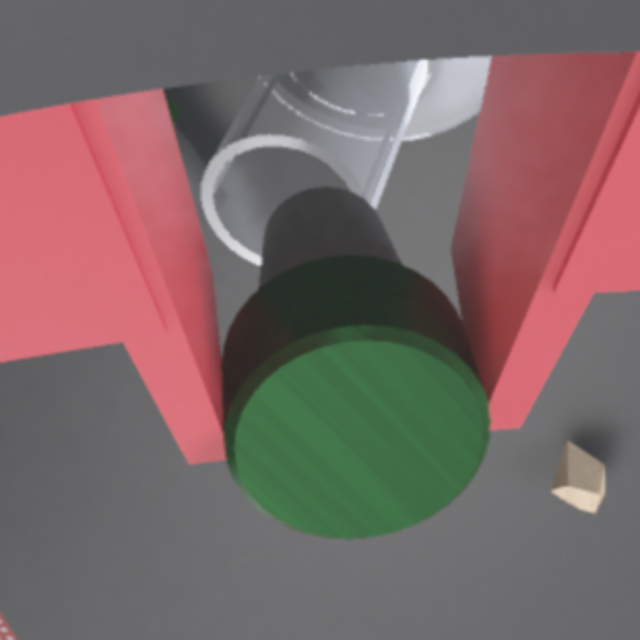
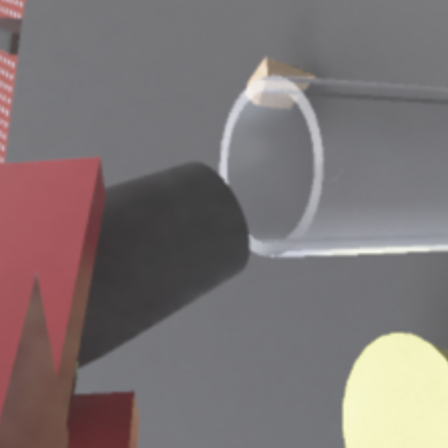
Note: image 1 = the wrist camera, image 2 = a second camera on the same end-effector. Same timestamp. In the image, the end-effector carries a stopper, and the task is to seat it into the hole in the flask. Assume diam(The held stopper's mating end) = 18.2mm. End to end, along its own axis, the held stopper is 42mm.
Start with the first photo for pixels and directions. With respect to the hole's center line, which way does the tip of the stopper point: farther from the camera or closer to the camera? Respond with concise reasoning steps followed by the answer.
Tip at [324, 240]
30 mm back along its center line: [347, 375]
If it were straight, that would be at [257, 409]
The difference has a component of 51.9 px closer to the camera
At about 6.63 px/mm, that's 51.9 / 6.63 = 7.8 mm
Its rear end leans asin(7.8 / 30) = 15° that way, so its tip points farther from the camera
Answer: farther
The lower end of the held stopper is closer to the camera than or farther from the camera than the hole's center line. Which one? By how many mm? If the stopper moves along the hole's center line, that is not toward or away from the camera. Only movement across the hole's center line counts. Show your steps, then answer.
The first photo: tip at [324, 240], hole at [284, 207]
The second photo: tip at [211, 219], hole at [268, 166]
Let g be the gap along the axis, d the offset away from the first photo's camera, and s the offset to the right in the first photo
s ≈ 6.2 mm
In the first photo it looks 1.8 mm out along the axis: 0.63 g + 0.78 d - 0.02 s = 1.8
In the second photo it looks 6.5 mm across the axis (down is positive): -0.68 d + 0.73 s = 6.5
Solving: g = 6.6 mm, d = -2.9 mm
Answer: 2.9 mm closer
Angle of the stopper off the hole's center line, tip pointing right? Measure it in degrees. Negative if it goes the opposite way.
-14
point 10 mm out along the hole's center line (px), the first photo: [262, 253]
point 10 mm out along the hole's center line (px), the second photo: [197, 164]
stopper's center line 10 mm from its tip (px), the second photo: [142, 249]
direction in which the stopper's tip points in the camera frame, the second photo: [0.79, -0.30, 0.54]
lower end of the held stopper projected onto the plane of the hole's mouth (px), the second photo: [257, 218]
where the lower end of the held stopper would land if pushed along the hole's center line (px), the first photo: [336, 209]
